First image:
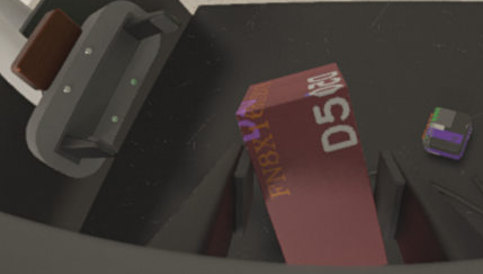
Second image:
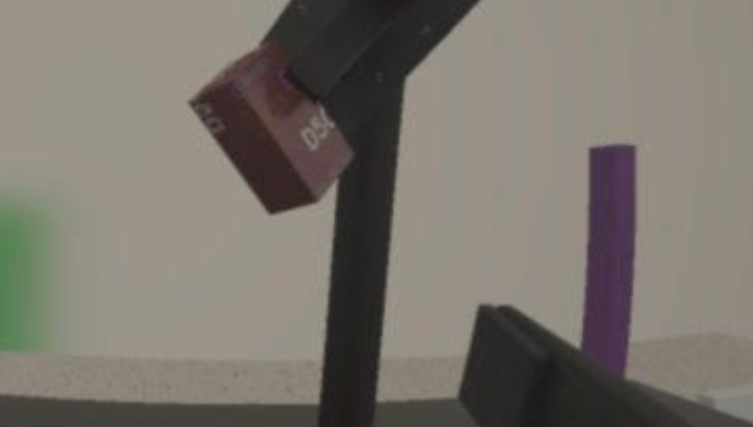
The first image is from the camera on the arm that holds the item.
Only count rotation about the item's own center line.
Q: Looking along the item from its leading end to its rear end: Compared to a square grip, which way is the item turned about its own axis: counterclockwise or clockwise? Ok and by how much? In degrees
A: Clockwise, 18.7°
